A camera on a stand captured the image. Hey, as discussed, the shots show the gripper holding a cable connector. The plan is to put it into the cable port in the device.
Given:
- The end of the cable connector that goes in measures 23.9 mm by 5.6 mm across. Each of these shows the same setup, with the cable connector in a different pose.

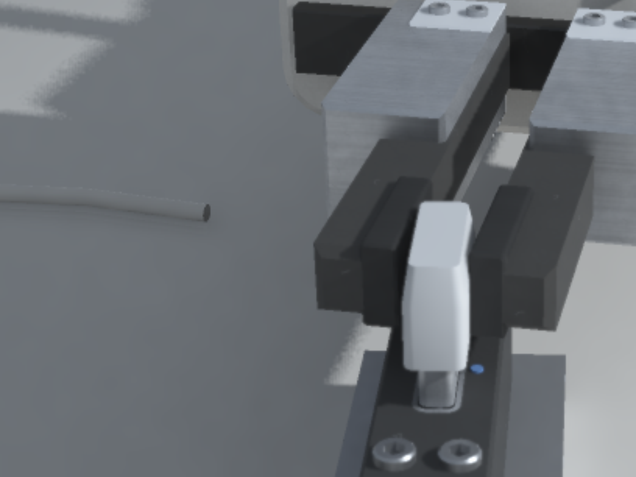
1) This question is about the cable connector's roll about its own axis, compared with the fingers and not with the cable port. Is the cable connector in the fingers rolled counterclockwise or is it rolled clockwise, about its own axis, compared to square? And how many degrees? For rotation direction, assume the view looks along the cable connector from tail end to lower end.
8 degrees counterclockwise
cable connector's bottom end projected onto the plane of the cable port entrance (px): (442, 369)
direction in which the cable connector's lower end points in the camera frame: [-0.02, 0.89, 0.46]
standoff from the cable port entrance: 0 mm

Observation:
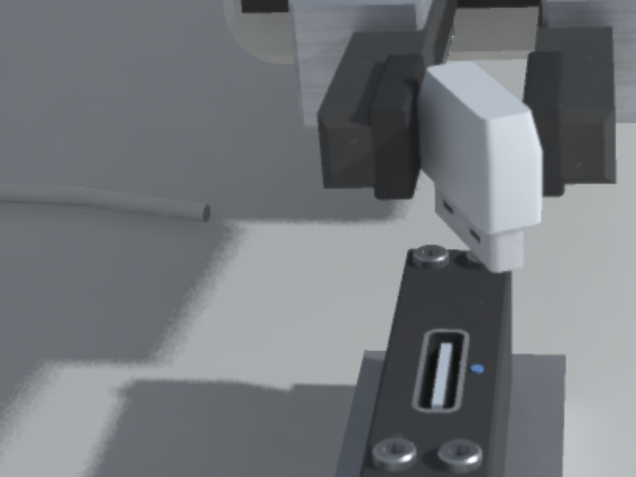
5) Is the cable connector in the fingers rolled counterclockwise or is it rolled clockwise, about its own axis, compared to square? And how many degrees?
27 degrees counterclockwise
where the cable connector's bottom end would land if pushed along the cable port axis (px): (478, 380)
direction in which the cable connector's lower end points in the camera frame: [-0.02, 0.89, 0.46]
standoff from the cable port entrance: 26 mm

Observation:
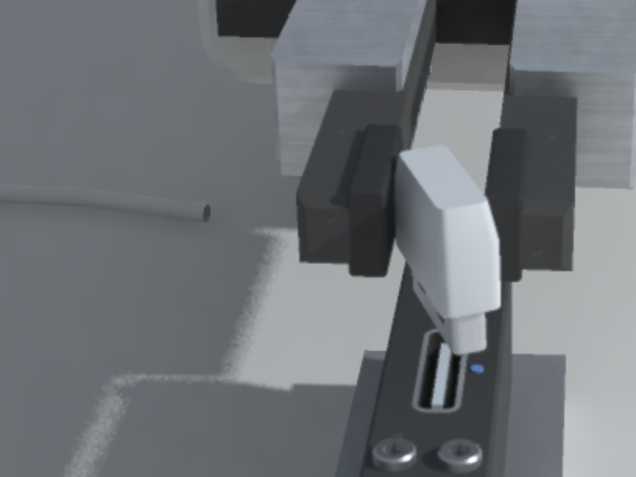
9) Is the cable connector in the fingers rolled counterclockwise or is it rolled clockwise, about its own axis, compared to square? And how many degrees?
21 degrees counterclockwise
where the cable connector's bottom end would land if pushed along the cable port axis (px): (449, 378)
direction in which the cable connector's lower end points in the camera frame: [0.01, 0.89, 0.46]
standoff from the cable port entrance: 11 mm

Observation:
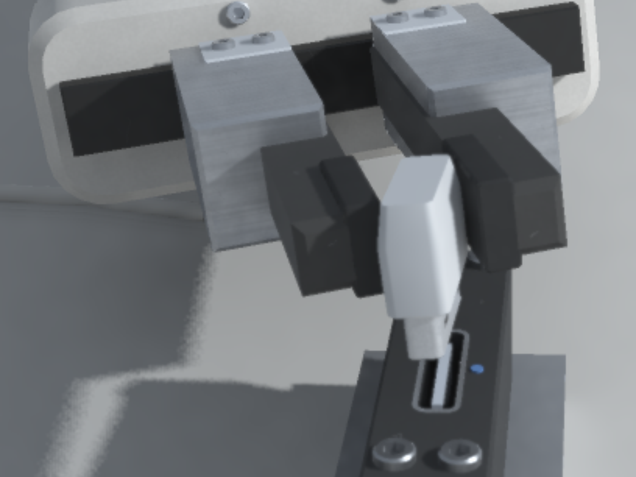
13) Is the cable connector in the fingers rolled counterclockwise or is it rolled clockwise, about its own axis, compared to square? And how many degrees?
19 degrees clockwise
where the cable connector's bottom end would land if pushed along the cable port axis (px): (436, 387)
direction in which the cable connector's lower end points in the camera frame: [0.09, 0.93, 0.36]
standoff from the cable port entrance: 11 mm

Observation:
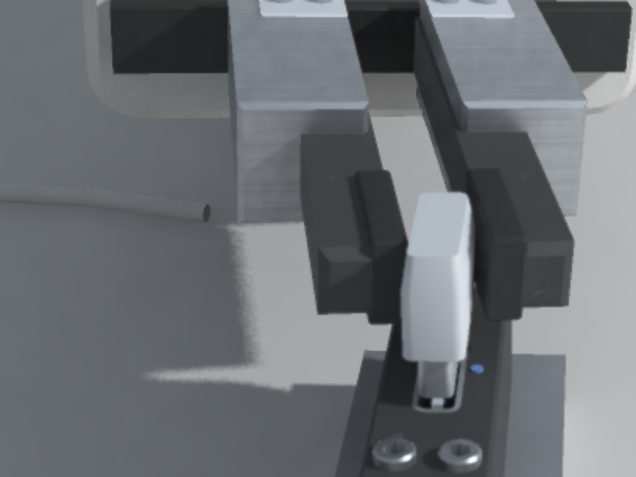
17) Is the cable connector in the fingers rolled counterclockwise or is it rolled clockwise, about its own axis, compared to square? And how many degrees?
13 degrees clockwise
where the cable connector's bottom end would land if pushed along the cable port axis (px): (441, 369)
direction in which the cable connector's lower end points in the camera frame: [-0.01, 0.89, 0.46]
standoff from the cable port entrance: 2 mm

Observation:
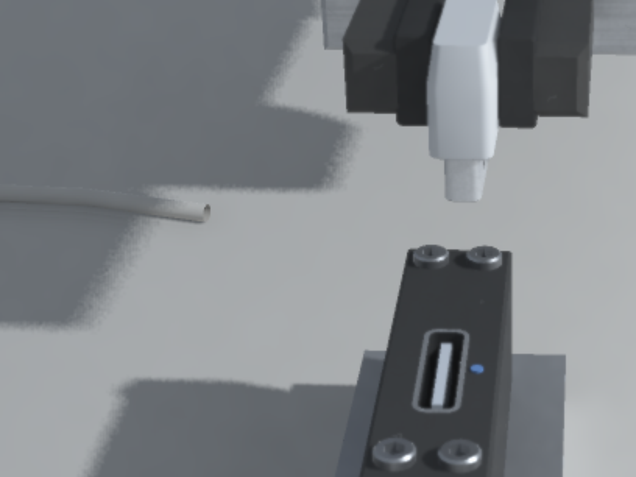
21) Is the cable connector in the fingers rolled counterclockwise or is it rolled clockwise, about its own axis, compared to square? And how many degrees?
0 degrees
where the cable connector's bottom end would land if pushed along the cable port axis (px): (471, 352)
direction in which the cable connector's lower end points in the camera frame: [0.00, 0.89, 0.45]
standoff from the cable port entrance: 34 mm

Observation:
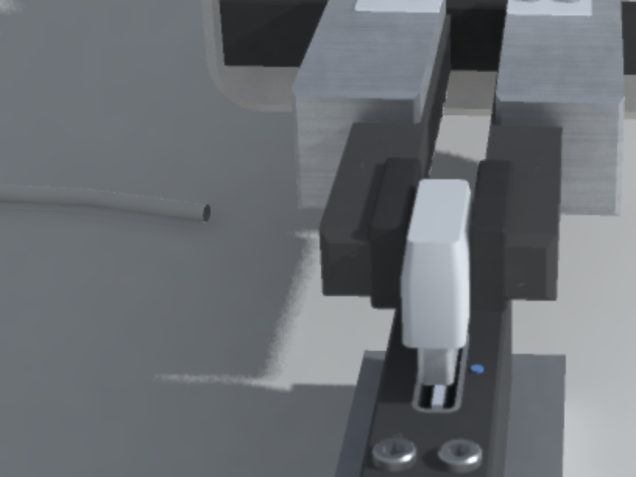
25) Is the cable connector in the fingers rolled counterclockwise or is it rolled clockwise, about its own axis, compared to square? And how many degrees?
0 degrees
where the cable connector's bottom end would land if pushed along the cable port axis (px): (441, 369)
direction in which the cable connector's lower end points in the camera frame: [-0.02, 0.89, 0.46]
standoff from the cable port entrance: 4 mm
